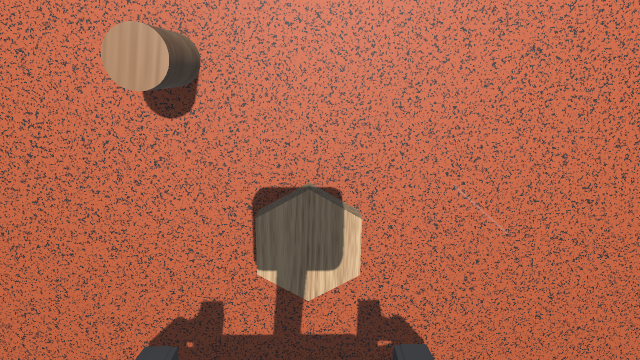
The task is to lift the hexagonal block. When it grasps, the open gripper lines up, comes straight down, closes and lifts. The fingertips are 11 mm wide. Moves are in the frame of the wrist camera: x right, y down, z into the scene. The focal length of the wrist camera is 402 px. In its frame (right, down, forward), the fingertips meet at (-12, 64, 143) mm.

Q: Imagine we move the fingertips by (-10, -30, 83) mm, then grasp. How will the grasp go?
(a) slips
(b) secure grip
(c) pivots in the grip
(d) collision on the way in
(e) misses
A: d
